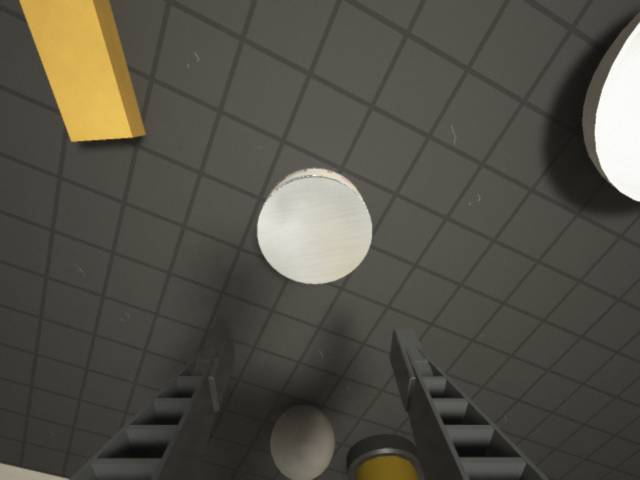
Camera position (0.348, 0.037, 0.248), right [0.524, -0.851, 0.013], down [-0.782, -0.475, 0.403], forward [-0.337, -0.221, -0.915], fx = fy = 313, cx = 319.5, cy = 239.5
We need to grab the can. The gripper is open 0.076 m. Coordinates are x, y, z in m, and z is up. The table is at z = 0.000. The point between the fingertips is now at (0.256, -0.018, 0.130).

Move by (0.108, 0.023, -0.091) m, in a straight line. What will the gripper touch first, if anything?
Nothing

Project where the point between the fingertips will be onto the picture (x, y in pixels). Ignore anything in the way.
(372, 107)
